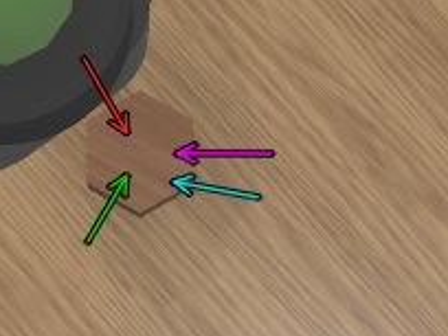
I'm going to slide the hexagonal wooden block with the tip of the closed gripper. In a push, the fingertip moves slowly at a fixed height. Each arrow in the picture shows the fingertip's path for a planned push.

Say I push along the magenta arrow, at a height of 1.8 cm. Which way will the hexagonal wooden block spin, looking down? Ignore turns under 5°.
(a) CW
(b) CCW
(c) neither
c

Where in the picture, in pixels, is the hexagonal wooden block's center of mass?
(140, 155)

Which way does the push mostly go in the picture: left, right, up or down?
left

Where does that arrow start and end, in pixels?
From (271, 153) to (177, 153)
